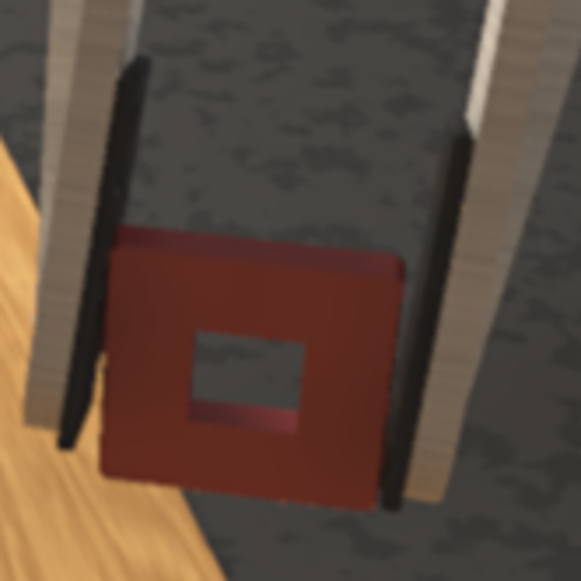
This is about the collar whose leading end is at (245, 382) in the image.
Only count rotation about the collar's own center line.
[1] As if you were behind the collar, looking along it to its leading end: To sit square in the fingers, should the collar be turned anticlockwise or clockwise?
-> anticlockwise
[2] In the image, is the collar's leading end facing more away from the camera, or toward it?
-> toward
